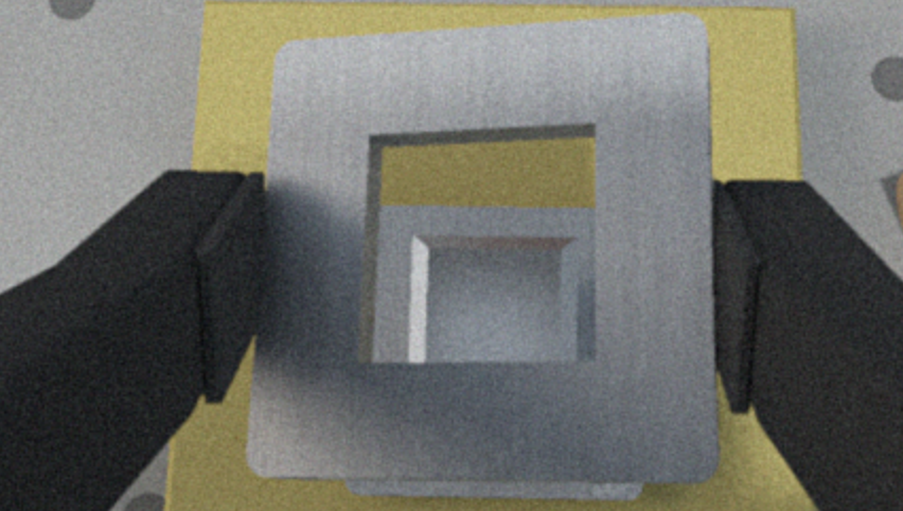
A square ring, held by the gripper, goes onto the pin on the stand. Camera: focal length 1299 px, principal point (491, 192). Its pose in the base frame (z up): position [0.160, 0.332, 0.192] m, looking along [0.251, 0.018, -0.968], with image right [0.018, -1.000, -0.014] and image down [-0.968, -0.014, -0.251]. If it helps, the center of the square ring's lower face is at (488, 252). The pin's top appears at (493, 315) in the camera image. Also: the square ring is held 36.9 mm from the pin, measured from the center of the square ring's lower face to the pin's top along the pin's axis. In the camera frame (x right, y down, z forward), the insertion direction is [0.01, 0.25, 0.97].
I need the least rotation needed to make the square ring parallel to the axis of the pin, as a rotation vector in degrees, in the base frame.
[12, -1, 0]

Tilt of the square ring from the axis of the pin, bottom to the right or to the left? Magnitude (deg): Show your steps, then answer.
Bottom at (488, 252)
10 mm back along its center line: (460, 226)
If it were straight, that would be at (486, 227)
The difference has a component of 25.8 px to the left
At about 12.03 px/mm, that's 25.8 / 12.03 = 2.1 mm
Its back end leans asin(2.1 / 10) = 12° that way, so its bottom points to the right
=> Right, 12°

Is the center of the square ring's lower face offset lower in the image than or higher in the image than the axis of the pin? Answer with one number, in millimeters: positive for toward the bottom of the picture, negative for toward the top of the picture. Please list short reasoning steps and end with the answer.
Bottom at (488, 252), pin at (493, 315)
Gap along the axis ≈ 36.9 mm
Pushed straight on, it lands at (493, 317)
Its miss has a component of 2.4 px toward the bottom of the picture
Scale that way ≈ 8.41 px/mm
Offset = 2.4 / 8.41 = 0.3 mm
=> 0.3

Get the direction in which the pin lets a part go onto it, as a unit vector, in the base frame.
[0.00, 0.00, -1.00]

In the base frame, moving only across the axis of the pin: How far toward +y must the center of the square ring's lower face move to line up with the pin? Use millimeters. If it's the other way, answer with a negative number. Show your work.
Move to the right ≈ 0.0 mm, along [0.02, -1.00, 0.00]
Move toward the bottom of the picture ≈ -0.3 mm, along [-1.00, -0.02, 0.00]
y: 0.0 × -1.0 + -0.3 × -0.02 = 0.0 mm
=> 0.0

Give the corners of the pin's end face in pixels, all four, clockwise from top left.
(427, 247), (561, 249), (560, 384), (423, 381)

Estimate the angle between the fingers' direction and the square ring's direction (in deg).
35°

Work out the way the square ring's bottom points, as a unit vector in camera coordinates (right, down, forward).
[0.23, 0.26, 0.94]

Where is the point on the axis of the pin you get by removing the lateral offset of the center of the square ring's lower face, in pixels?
(488, 249)
